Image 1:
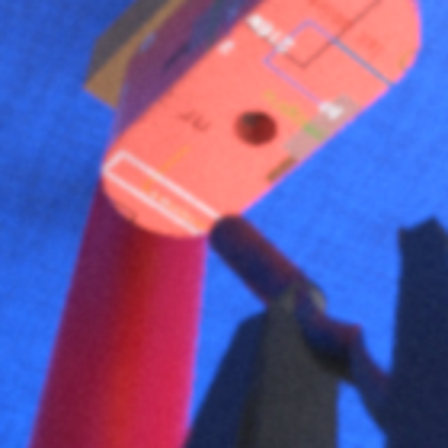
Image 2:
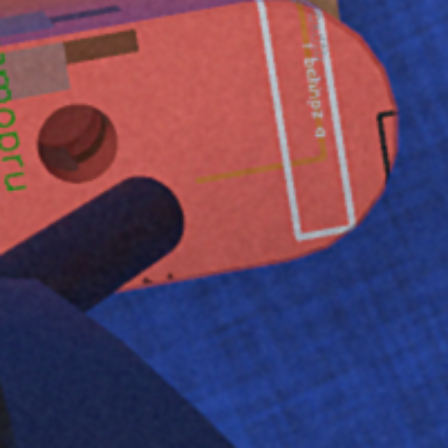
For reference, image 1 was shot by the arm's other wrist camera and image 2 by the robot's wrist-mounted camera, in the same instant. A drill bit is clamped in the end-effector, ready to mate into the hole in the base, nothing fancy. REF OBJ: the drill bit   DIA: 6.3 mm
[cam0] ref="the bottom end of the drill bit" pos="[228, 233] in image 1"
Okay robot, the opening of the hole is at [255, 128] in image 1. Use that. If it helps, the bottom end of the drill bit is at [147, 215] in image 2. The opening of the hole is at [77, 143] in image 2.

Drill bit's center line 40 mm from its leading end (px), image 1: [347, 352]
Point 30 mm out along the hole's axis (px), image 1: [241, 273]
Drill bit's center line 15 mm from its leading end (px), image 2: [61, 271]
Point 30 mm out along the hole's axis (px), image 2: [133, 234]
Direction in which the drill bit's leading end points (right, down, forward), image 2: [0.51, -0.14, 0.85]
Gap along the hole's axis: 22 mm
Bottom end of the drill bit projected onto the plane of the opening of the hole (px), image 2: [105, 151]
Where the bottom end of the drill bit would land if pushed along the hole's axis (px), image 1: [240, 132]

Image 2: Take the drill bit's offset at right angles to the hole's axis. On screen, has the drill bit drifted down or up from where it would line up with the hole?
Down

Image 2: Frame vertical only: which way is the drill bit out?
Toward the bottom

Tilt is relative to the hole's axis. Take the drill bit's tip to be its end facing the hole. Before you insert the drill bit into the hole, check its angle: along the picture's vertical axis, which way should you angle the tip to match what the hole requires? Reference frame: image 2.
Down

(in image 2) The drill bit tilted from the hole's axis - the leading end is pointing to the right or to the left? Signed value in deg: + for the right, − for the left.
+32

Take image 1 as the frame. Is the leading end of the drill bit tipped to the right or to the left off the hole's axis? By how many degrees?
Left, 20°
